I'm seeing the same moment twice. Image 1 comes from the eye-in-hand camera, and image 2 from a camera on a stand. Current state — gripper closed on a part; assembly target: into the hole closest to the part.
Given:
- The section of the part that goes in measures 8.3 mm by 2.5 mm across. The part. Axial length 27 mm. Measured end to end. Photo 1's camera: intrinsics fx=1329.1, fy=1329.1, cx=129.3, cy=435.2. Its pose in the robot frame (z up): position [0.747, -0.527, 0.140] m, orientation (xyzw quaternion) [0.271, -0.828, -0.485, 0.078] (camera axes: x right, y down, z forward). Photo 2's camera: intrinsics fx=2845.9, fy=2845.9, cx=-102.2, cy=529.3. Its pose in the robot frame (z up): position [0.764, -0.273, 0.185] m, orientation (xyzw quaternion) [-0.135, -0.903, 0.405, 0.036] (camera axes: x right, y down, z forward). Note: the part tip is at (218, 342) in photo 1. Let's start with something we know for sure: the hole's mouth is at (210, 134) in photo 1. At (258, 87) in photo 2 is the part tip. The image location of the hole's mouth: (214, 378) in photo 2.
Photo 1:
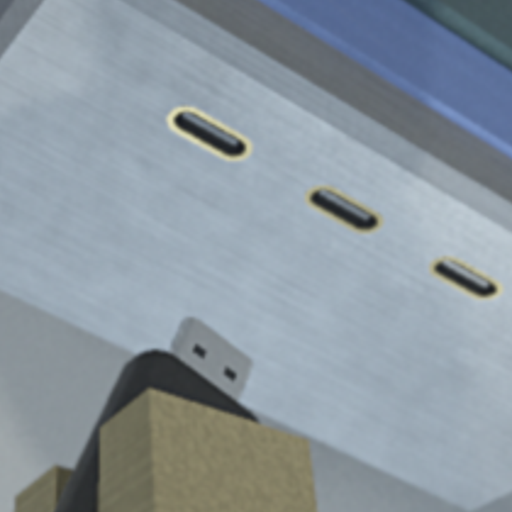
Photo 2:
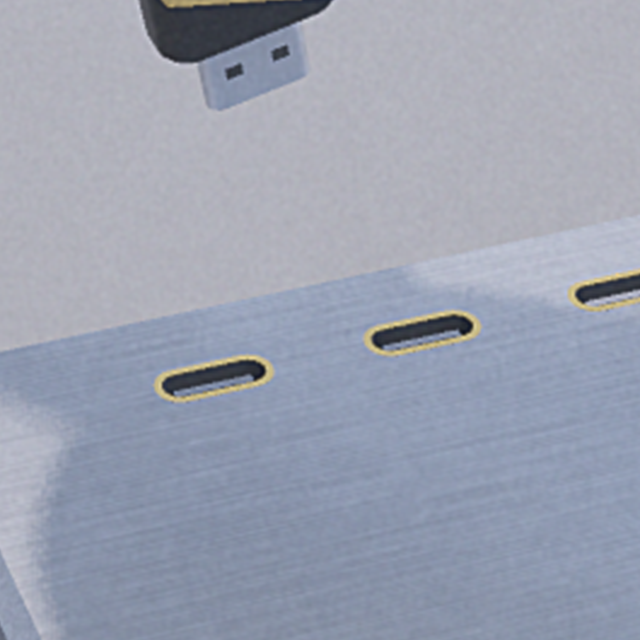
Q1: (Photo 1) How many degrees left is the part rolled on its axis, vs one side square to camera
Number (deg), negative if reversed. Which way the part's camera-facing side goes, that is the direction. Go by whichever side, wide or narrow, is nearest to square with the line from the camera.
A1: -21.1
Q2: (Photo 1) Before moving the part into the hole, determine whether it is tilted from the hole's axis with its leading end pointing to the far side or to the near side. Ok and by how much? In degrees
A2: Far side, 4.5°
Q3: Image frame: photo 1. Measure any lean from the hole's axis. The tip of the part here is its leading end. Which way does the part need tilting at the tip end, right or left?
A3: Left
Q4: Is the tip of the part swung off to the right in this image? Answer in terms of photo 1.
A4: Yes.
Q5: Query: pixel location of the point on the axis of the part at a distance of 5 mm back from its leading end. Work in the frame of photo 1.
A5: (201, 381)
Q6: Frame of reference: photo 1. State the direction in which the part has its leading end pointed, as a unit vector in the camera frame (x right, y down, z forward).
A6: [0.35, -0.75, 0.56]
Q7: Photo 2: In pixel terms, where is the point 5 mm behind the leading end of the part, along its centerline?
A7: (247, 35)
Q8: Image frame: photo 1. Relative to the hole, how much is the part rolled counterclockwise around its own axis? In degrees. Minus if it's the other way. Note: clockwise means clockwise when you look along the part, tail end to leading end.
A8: 0.0
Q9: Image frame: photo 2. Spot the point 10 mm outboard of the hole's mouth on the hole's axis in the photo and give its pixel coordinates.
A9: (217, 278)
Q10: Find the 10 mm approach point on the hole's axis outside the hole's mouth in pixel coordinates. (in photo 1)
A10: (200, 206)
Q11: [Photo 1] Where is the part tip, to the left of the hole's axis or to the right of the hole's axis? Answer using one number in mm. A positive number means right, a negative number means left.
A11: 3.5
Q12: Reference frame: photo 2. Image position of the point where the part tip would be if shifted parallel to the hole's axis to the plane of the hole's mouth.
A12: (245, 360)
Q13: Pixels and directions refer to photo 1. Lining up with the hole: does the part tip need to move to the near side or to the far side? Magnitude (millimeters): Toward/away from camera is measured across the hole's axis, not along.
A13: Near side, 0.4 mm
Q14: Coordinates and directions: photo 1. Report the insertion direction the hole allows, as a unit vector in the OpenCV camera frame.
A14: [0.13, -0.85, 0.52]
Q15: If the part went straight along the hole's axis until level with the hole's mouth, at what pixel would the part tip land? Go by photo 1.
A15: (242, 140)
